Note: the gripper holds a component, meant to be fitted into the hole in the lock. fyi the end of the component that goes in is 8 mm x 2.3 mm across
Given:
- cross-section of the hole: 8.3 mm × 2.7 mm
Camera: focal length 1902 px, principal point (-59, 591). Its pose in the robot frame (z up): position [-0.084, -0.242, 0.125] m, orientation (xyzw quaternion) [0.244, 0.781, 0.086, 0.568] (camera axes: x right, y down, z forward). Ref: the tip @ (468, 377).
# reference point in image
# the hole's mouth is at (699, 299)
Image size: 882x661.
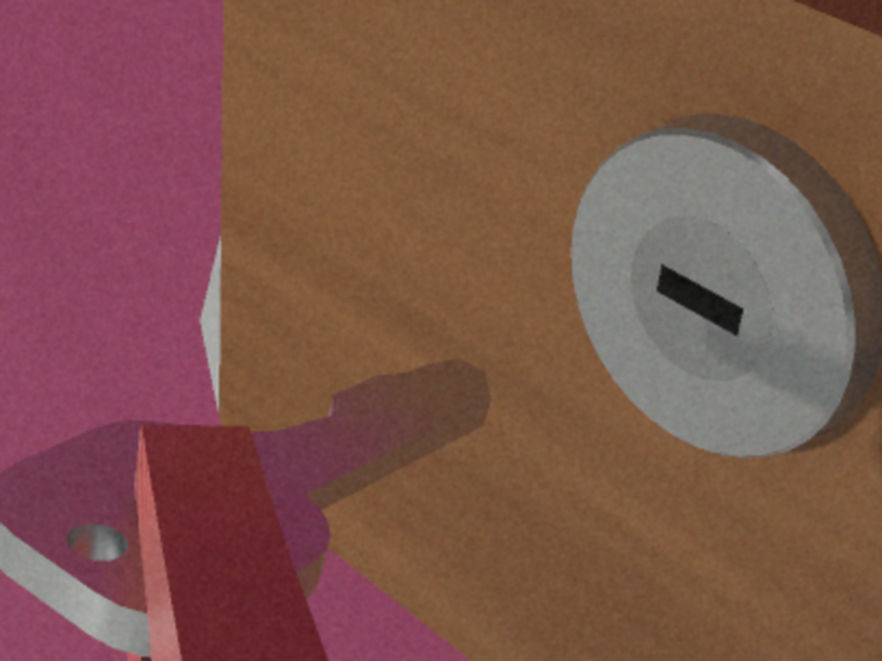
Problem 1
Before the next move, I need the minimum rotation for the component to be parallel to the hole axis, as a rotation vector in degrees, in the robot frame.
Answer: [2, 14, 0]
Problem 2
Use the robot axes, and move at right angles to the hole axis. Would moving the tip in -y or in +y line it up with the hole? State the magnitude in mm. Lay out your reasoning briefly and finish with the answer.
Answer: Move down in the image ≈ 2.6 mm, along [0.12, 0.99, 0.00]
Move away from the camera ≈ -2.4 mm, along [0.99, -0.12, 0.00]
y: 2.6 × 0.99 + -2.4 × -0.12 = 2.9 mm
Final answer: +y, 2.9 mm
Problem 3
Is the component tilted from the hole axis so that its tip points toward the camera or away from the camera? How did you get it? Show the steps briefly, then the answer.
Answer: If it were straight, the component would be seen about 54° from end-on
It's seen about 39° from end-on
Its tail end leans 54 - 39 = 15° toward the camera, so its tip points away from the camera
Final answer: away
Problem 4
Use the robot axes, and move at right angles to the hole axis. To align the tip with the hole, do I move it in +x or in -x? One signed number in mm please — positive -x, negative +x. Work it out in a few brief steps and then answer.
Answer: Move down in the image ≈ 2.6 mm, along [0.12, 0.99, 0.00]
Move away from the camera ≈ -2.4 mm, along [0.99, -0.12, 0.00]
x: 2.6 × 0.12 + -2.4 × 0.99 = -2.1 mm
Final answer: 2.1
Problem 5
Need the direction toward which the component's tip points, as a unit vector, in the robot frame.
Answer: [0.24, -0.03, -0.97]
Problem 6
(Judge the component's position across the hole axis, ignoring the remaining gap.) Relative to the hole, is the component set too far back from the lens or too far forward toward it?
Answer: Too far back from the lens, 2.4 mm.
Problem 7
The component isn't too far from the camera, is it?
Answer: Yes, it is.
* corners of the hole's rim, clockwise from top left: (661, 263), (744, 308), (737, 336), (656, 291)
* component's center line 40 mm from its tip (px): (105, 557)
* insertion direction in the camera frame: [0.85, -0.41, 0.34]
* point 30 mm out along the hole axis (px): (413, 444)
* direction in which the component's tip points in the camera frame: [0.75, -0.36, 0.56]
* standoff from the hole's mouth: 21.2 mm
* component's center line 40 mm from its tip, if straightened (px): (39, 591)
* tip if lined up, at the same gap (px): (501, 399)
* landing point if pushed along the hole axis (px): (664, 280)
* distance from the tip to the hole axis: 3.6 mm
